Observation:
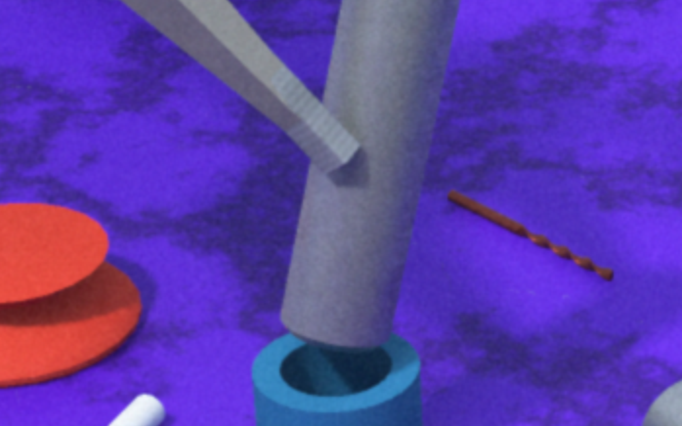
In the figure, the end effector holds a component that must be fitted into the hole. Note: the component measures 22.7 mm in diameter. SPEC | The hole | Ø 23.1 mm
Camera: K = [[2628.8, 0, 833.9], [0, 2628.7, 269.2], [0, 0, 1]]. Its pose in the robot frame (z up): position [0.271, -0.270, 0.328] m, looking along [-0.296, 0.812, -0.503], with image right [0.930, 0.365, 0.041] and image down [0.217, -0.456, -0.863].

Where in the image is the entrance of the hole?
[336, 366]
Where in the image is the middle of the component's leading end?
[333, 335]
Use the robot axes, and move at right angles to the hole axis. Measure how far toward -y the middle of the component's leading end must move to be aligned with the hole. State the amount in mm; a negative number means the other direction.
0
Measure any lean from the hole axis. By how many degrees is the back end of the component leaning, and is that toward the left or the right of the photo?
14°, toward the right.
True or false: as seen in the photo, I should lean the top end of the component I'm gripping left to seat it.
True
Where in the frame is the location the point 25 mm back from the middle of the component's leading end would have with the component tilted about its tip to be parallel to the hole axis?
[327, 229]
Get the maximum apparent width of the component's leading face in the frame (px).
92
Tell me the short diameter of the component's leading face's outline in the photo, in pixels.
30
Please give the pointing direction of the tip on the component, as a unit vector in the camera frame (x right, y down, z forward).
[-0.24, 0.93, 0.26]
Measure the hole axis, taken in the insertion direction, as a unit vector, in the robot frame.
[0.00, 0.00, -1.00]
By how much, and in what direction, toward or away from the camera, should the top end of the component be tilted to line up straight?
12° toward the camera
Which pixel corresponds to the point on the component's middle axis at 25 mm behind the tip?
[356, 221]
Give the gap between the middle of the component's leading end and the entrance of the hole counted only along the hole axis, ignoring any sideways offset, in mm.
8
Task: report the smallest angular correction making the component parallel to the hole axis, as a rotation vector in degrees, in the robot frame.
[17, -6, 0]
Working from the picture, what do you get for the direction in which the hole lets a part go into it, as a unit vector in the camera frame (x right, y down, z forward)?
[-0.04, 0.86, 0.50]
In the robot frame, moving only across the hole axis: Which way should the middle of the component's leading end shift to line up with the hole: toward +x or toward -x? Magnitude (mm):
0 mm
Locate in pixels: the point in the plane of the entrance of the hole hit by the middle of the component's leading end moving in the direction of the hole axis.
[335, 366]
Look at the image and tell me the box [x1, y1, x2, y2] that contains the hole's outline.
[279, 337, 391, 396]
